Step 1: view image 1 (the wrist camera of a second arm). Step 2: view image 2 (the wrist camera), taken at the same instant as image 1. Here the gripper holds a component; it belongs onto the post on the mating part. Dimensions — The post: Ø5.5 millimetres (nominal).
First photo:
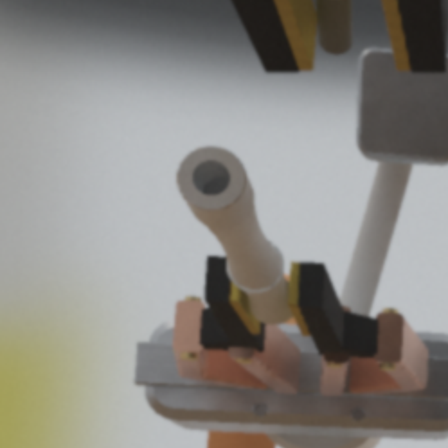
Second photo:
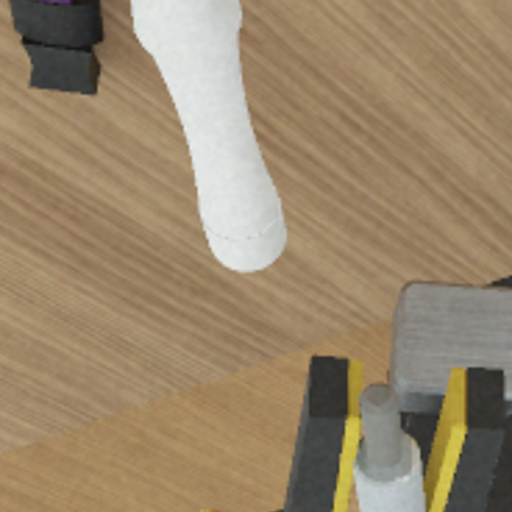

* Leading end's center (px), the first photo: (211, 177)
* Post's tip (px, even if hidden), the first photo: (335, 44)
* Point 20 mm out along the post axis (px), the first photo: (338, 114)
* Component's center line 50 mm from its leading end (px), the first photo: (253, 261)
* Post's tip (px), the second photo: (378, 395)
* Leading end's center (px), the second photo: (248, 237)
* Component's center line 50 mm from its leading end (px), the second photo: (191, 30)
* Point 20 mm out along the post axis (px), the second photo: (367, 312)
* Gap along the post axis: 6.5 mm
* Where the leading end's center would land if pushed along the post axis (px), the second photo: (254, 264)
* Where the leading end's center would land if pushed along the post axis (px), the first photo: (205, 156)

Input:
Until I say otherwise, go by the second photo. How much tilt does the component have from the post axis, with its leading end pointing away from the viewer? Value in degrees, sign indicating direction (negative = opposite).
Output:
+11

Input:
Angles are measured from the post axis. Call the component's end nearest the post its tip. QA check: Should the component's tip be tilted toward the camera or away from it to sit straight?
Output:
The tip should be tilted 11° toward the camera.

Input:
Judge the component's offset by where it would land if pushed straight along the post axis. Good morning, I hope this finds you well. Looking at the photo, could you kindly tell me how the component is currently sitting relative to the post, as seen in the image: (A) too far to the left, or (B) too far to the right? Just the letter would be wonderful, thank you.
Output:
A

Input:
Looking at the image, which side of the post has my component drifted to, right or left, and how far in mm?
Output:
Left, 14.2 mm

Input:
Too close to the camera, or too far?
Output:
Too far.

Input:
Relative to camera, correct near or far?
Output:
Near
